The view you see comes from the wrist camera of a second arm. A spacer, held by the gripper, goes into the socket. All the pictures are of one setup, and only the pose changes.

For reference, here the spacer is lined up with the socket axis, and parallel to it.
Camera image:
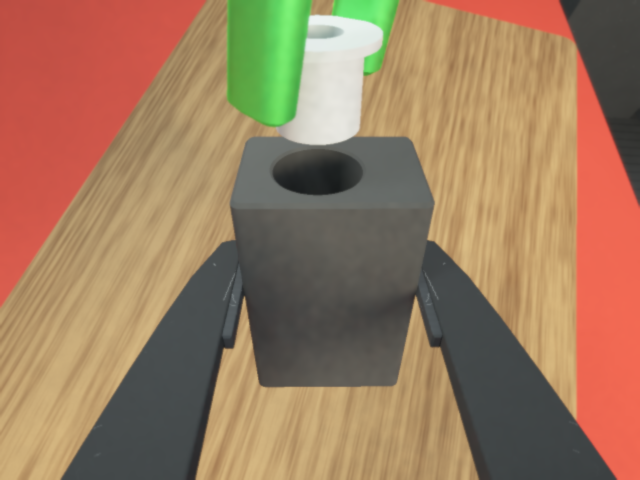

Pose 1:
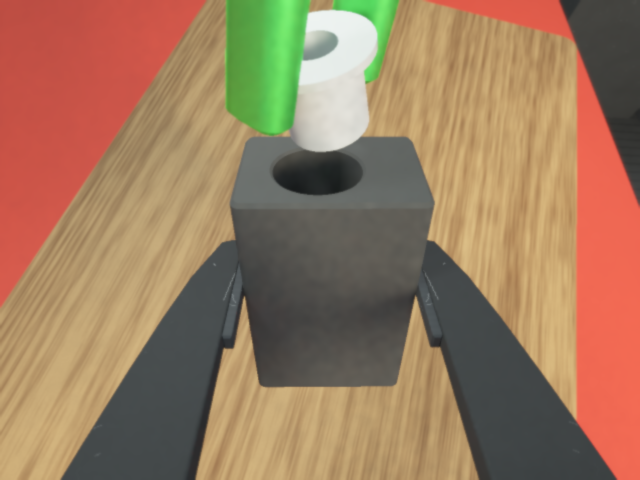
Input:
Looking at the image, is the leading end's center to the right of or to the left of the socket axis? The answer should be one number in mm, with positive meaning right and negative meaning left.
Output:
+2.6

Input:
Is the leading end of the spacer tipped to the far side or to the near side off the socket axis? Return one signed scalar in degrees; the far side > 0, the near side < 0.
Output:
+14

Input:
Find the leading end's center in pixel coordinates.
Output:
(328, 123)

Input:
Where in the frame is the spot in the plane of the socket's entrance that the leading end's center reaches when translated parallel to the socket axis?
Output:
(327, 160)

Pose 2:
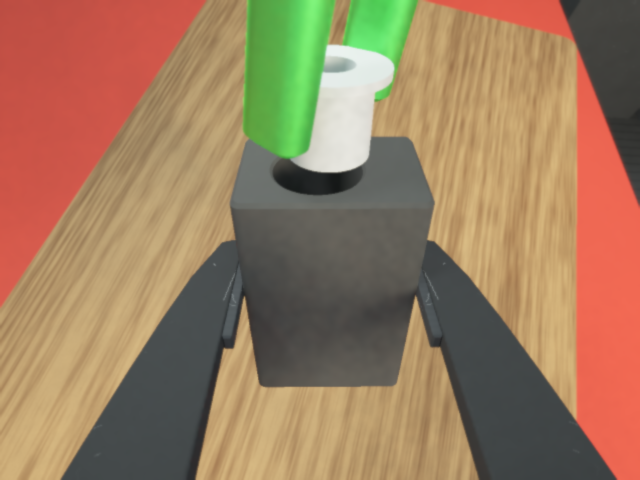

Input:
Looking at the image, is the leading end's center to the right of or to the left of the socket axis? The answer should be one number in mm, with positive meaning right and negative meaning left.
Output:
+2.5

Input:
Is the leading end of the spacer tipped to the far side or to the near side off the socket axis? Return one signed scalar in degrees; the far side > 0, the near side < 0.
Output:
0

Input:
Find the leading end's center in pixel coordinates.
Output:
(328, 150)

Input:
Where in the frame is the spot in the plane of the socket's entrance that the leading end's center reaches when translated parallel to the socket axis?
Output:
(327, 171)

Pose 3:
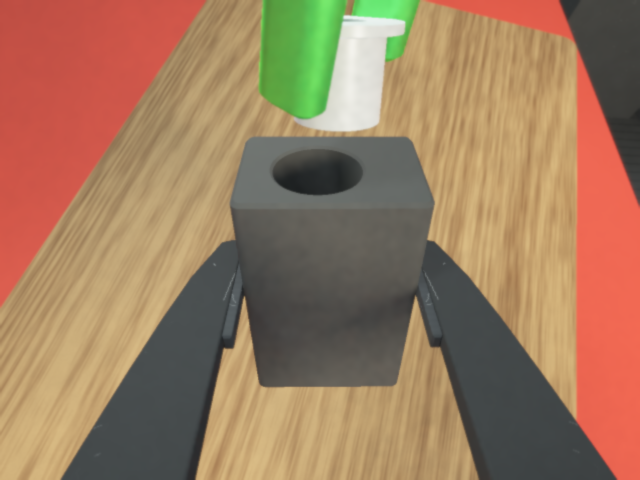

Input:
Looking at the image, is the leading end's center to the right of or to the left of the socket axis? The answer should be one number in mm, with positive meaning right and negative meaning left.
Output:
+4.4

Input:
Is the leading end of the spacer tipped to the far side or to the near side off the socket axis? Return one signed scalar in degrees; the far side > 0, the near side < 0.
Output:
-9

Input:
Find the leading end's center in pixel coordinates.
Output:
(336, 118)

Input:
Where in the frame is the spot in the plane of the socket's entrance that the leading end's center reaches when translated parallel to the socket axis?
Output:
(334, 169)
